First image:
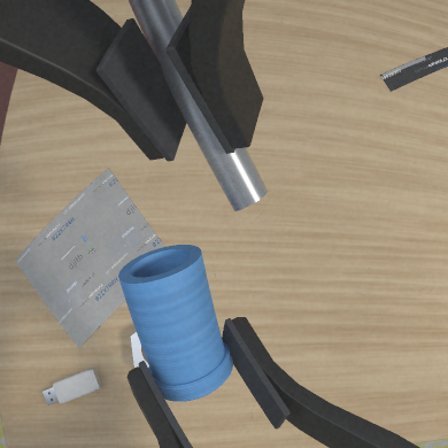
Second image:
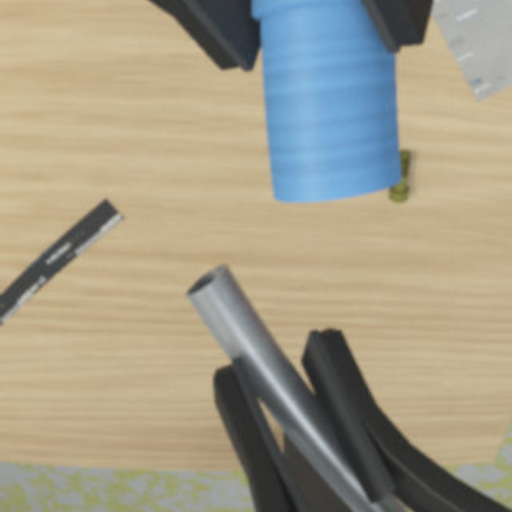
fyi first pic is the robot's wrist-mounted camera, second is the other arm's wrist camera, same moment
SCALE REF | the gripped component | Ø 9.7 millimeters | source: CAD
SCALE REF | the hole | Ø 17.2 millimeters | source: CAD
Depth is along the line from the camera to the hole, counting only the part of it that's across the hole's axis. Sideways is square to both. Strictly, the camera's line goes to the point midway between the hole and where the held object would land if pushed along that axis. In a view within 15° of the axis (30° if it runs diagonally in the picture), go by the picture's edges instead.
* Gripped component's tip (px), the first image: (250, 200)
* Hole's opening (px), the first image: (159, 262)
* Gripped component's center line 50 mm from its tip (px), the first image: (163, 25)
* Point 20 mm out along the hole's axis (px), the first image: (143, 189)
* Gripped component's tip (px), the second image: (206, 279)
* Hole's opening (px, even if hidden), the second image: (337, 186)
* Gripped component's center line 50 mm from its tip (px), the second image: (344, 468)
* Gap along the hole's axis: 12 mm
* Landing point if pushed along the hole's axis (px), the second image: (193, 212)
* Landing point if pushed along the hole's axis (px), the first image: (256, 245)

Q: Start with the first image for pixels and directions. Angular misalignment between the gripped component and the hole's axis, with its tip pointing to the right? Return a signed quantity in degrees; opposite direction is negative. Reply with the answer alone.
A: 20

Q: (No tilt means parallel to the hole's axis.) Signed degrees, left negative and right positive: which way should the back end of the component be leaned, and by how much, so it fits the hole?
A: +20°

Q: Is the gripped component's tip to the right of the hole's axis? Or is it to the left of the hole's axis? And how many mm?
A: Right, 26 mm

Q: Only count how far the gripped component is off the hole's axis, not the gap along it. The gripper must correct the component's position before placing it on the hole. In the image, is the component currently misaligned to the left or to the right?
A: To the right
